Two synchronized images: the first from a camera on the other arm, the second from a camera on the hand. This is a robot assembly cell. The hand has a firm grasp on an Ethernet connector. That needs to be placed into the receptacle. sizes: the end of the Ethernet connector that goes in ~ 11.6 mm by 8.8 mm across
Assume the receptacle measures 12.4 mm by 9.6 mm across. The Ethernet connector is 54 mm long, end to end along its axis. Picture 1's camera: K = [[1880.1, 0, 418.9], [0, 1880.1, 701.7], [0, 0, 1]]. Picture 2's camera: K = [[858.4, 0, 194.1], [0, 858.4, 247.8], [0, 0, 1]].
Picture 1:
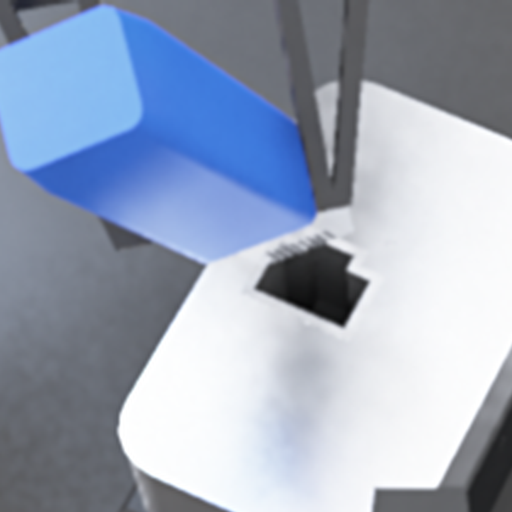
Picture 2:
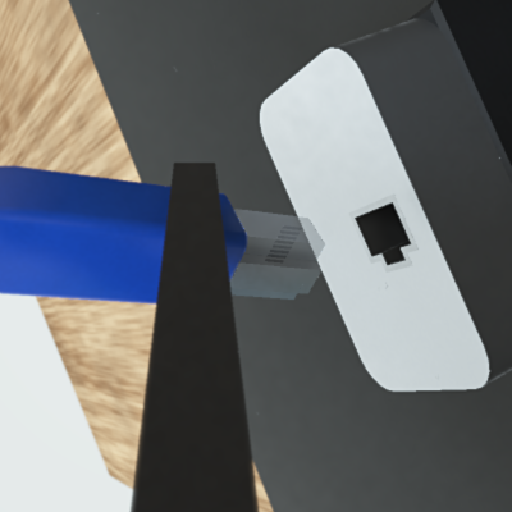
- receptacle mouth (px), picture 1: (312, 285)
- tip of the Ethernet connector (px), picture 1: (301, 221)
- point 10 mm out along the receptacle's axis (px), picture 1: (308, 240)
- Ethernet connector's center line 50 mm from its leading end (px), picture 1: (85, 101)
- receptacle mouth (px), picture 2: (382, 230)
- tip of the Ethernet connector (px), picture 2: (302, 259)
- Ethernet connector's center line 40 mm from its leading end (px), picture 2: (62, 235)
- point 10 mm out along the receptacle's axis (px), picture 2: (333, 252)
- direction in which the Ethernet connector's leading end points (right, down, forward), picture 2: [0.89, 0.09, 0.45]
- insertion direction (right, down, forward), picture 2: [0.86, -0.36, 0.36]
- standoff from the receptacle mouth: 15.7 mm
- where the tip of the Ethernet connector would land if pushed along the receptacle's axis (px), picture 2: (379, 224)
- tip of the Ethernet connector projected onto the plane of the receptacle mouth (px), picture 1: (308, 292)
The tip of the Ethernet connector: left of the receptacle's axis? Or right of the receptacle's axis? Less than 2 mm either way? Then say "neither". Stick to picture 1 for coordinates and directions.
neither
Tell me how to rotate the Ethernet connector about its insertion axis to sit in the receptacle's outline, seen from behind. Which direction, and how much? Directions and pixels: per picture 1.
Clockwise, 38 degrees
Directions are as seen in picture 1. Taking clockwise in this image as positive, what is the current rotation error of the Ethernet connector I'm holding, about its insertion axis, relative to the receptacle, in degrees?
-38°
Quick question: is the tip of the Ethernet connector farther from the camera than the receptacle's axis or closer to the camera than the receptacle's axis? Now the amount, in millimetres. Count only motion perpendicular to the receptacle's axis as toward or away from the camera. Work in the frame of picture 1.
closer, 0.9 mm
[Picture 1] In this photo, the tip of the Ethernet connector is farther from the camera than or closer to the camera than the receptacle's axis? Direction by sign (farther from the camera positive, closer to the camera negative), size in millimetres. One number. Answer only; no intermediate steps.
-0.9
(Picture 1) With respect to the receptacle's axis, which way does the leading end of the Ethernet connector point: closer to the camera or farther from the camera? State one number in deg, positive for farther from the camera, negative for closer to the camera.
17
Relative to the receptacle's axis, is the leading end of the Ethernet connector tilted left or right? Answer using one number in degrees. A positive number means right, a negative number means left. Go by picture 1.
21
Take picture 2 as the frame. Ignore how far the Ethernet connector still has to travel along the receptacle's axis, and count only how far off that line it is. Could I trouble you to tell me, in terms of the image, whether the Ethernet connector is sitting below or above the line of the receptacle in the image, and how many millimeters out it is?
Above, 1.1 mm
